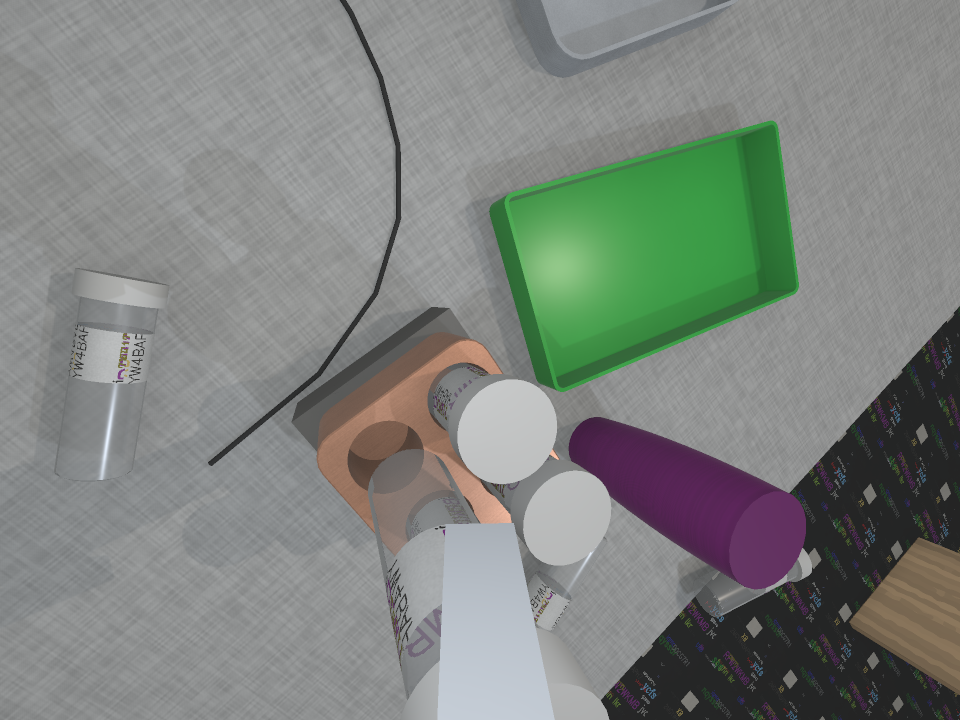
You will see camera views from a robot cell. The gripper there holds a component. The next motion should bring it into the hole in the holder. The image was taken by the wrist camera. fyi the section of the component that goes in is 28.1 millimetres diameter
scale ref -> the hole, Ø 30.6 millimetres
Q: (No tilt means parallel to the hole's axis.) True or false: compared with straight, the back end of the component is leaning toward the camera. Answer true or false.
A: false
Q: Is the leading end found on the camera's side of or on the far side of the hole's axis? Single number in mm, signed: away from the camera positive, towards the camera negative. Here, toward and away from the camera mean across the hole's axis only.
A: 1.4
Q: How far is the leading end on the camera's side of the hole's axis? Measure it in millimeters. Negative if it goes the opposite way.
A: -1.4
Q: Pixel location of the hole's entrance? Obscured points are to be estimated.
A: (386, 457)
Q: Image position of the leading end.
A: (409, 485)
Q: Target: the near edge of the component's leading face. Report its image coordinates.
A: (397, 455)
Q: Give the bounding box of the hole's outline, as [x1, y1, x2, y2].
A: [347, 420, 424, 493]
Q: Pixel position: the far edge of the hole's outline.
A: (399, 489)
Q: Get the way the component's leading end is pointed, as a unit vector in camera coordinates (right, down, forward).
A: [-0.33, -0.23, 0.92]
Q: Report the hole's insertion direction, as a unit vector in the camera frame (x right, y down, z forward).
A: [-0.32, -0.13, 0.94]
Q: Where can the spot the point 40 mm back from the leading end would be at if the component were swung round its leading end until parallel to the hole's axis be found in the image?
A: (435, 546)
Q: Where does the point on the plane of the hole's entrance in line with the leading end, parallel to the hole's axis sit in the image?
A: (397, 456)
